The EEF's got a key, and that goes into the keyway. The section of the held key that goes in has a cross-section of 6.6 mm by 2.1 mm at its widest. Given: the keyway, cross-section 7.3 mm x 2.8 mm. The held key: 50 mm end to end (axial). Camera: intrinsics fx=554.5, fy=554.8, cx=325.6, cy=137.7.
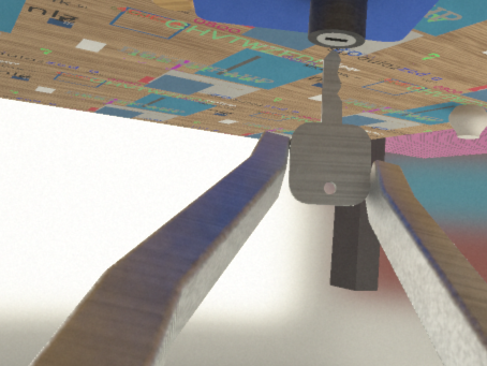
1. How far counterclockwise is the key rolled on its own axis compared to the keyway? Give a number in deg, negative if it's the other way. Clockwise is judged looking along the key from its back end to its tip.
0

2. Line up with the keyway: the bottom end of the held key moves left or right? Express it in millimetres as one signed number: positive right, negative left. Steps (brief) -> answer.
Tip at (333, 51), keyway at (336, 39)
Gap along the axis ≈ 2.2 mm
Pushed straight in, it lands at (334, 45)
Its miss has a component of 1.8 px left
Scale that way ≈ 3.07 px/mm
Offset = 1.8 / 3.07 = 0.6 mm
Answer: 0.6

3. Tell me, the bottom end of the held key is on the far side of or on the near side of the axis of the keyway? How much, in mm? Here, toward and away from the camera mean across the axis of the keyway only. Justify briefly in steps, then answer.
Tip at (333, 51), keyway at (336, 39)
Gap along the axis ≈ 2.2 mm
Pushed straight in, it lands at (334, 45)
Its miss has a component of 5.8 px to the far side
Scale that way ≈ 0.99 px/mm
Offset = 5.8 / 0.99 = 5.9 mm
Answer: Far side, 5.9 mm

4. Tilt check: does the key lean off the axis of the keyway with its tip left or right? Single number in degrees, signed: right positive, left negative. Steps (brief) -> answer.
Tip at (333, 51)
50 mm back along its center line: (328, 203)
If it were straight, that would be at (323, 203)
The difference has a component of 5.6 px right
At about 3.16 px/mm, that's 5.6 / 3.16 = 1.8 mm
Its back end leans asin(1.8 / 50) = 2° that way, so its tip points left
Answer: -2
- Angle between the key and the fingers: 58°
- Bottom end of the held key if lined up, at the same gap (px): (335, 46)
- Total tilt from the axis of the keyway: 2°
